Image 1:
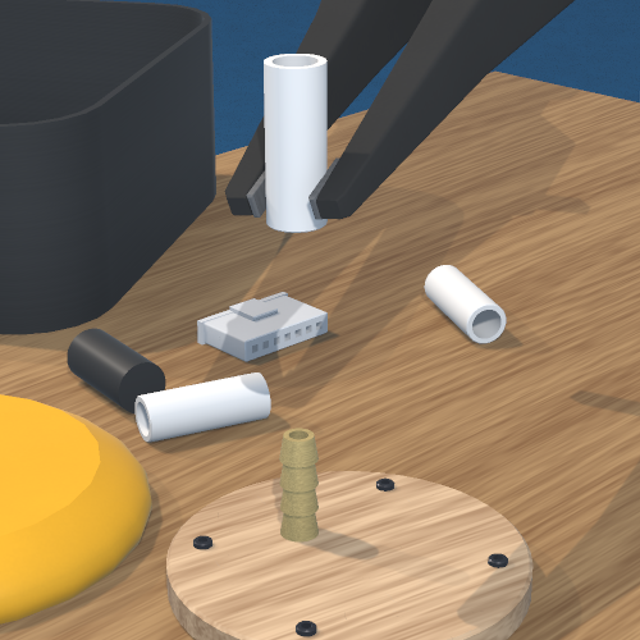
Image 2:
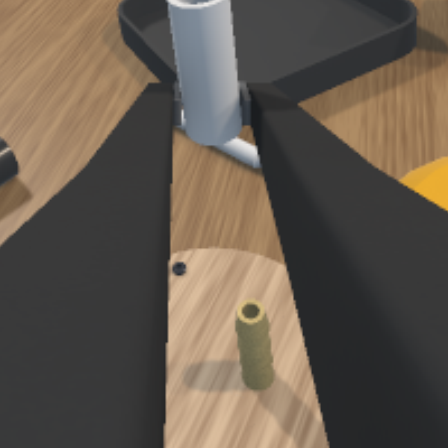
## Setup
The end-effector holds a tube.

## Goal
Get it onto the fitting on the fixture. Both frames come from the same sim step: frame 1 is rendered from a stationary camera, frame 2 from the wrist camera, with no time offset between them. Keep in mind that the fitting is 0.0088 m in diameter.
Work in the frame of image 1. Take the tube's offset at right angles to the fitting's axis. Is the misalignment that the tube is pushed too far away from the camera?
No
